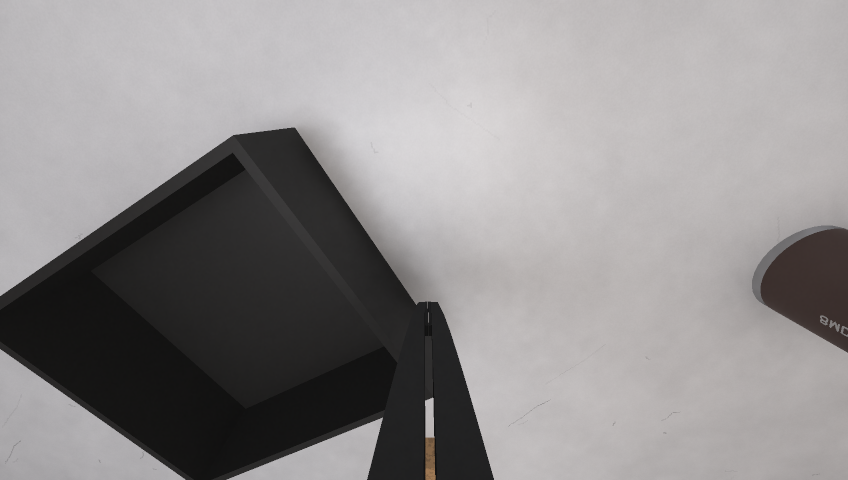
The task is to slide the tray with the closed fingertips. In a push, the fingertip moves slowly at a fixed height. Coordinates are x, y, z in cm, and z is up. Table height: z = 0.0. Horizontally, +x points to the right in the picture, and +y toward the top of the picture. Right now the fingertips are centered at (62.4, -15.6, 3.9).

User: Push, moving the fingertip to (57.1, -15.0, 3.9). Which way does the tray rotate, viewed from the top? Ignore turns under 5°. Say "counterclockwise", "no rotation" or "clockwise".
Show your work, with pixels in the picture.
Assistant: The push goes from (427, 306) to (308, 295).
In the picture, it goes mostly left.
The center of mass is at (251, 316). Projected to the push's height, it's at (226, 344).
The push's line passes above the center of mass.
Pushing left, above the center of mass, turns it counterclockwise.
Answer: counterclockwise
